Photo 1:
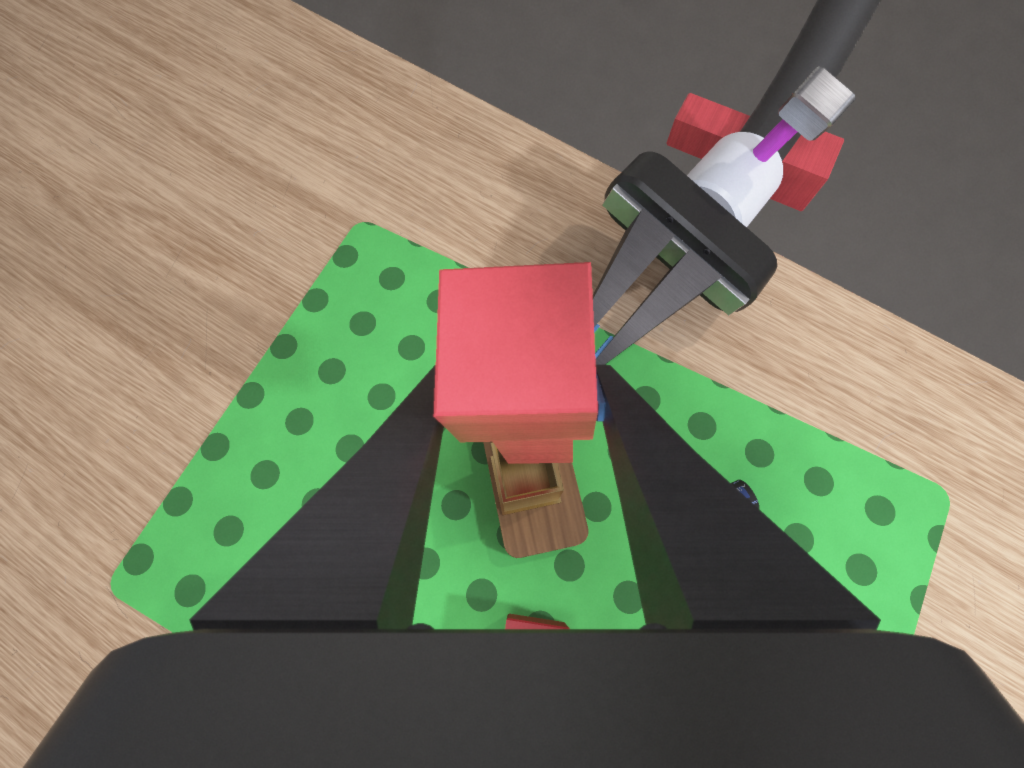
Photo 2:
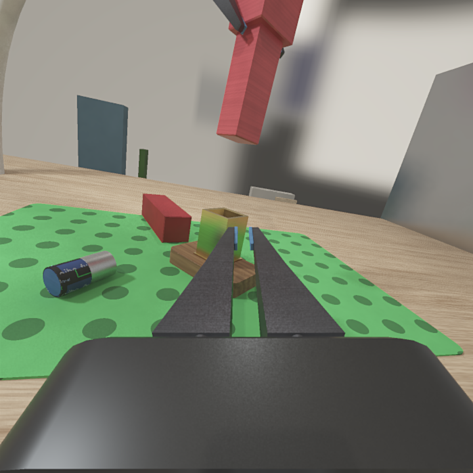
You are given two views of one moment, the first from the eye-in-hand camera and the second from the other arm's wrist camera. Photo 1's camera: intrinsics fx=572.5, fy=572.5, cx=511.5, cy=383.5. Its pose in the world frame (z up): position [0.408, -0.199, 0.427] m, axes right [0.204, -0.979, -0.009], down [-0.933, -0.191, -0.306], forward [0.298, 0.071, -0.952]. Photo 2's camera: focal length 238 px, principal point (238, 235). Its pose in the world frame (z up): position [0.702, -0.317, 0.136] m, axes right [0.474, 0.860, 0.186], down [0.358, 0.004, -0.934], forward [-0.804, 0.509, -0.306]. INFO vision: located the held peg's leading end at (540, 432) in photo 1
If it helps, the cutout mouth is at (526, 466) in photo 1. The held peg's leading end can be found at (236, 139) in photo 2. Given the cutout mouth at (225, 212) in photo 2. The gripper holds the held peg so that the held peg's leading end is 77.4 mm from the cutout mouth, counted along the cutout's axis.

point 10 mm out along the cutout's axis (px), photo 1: (527, 463)
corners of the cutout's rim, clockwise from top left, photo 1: (496, 446), (545, 436), (557, 485), (507, 496)
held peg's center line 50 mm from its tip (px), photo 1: (533, 407)
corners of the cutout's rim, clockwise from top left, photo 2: (206, 209), (224, 208), (244, 215), (227, 217)
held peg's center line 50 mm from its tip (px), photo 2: (249, 86)
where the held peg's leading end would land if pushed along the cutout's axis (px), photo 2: (224, 213)
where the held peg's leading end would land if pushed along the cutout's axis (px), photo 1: (535, 460)
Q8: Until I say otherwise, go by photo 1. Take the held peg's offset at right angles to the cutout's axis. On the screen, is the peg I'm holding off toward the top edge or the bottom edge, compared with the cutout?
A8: top
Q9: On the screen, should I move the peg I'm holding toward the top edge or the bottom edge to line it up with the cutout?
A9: bottom
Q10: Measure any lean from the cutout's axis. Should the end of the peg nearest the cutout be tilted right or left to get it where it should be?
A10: left
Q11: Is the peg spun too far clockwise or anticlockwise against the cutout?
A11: clockwise
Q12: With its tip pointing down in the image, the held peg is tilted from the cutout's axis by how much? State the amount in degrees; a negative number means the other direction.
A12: -1
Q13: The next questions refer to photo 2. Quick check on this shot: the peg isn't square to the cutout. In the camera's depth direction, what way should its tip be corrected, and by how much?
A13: Away from the camera, 5°
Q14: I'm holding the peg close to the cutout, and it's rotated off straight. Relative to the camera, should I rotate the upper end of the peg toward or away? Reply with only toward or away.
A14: toward
